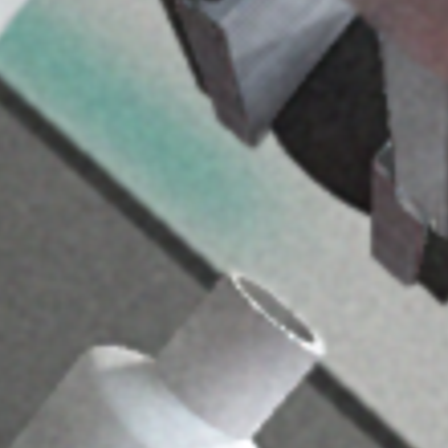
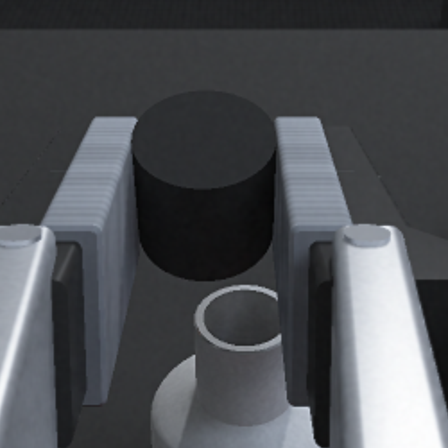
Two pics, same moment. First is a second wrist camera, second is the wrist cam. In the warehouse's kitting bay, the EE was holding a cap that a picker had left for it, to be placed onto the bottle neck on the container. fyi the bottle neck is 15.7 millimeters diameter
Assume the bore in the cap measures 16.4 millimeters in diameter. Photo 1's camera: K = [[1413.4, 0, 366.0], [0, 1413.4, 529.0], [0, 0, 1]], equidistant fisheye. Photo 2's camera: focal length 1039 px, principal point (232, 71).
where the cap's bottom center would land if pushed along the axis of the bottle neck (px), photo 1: (239, 281)
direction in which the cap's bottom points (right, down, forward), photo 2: [0.00, 0.78, 0.63]
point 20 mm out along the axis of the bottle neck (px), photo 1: (382, 187)
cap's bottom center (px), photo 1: (334, 169)
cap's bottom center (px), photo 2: (206, 230)
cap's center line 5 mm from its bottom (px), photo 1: (359, 138)
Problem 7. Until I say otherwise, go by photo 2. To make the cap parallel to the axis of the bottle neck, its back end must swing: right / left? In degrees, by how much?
0 degrees
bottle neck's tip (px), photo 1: (276, 310)
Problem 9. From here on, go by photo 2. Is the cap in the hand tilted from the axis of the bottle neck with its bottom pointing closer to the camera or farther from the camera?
farther
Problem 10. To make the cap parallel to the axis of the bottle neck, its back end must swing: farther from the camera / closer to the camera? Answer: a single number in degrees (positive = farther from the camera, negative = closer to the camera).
11
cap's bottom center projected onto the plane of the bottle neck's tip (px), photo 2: (208, 327)
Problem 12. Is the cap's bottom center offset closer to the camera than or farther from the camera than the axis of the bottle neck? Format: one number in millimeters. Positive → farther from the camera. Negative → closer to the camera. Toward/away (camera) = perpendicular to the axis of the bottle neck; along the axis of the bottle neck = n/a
-2
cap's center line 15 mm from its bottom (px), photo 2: (204, 153)
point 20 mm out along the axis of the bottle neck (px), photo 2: (244, 209)
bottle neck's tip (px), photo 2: (245, 316)
